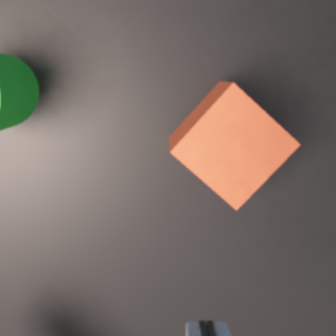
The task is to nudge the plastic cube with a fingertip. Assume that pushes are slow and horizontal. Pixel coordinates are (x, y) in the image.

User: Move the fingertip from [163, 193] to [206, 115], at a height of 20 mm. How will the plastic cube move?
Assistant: It slides, and turns clockwise by about 45° (seen from above).
